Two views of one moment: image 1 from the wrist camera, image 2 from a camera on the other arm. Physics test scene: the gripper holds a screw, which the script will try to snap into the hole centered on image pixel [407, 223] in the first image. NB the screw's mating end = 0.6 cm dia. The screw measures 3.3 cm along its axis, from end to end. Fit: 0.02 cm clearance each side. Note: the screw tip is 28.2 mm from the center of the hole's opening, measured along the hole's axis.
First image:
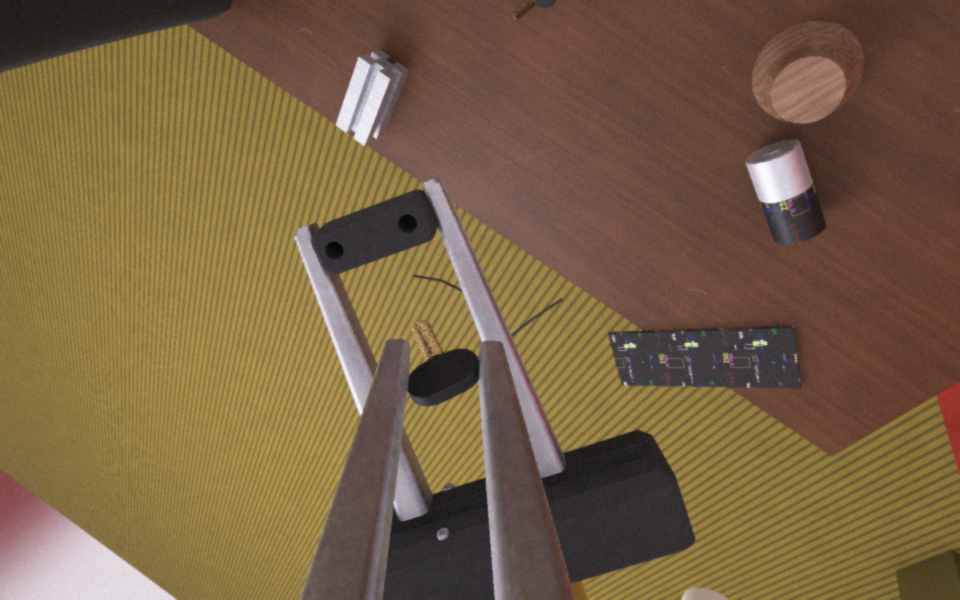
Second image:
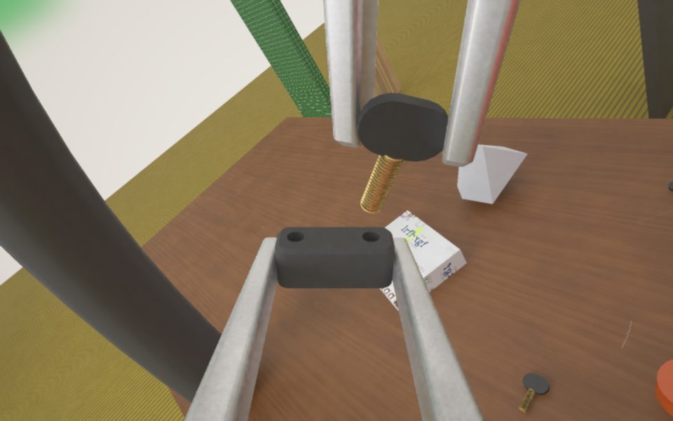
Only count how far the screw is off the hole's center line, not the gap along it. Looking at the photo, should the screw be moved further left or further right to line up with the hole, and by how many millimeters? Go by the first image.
Further left, 14 mm
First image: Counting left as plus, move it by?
14 mm
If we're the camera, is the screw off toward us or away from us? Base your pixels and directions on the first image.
away from us
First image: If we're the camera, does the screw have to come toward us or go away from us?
toward us
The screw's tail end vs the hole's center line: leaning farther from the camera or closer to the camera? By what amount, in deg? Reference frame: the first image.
4 degrees farther
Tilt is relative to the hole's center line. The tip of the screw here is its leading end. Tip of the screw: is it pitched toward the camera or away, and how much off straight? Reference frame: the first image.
Toward, 4°
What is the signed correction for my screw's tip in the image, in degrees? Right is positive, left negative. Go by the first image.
20°
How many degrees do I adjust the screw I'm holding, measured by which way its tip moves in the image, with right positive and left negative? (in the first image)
20°
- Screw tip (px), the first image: (421, 327)
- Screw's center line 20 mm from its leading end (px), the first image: (438, 364)
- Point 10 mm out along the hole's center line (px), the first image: (404, 230)
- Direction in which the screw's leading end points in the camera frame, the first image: [-0.32, -0.46, 0.83]
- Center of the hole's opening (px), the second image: (370, 236)
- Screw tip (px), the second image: (370, 205)
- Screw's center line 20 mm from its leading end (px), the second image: (395, 147)
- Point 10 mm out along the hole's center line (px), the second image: (372, 212)
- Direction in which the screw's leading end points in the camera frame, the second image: [-0.23, 0.68, 0.70]
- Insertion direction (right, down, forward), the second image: [0.00, 0.86, 0.50]
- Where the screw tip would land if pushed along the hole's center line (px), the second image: (366, 287)
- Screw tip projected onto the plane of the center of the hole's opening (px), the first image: (427, 297)
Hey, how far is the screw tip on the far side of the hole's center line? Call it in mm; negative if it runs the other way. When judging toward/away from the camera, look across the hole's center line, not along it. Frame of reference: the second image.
-27
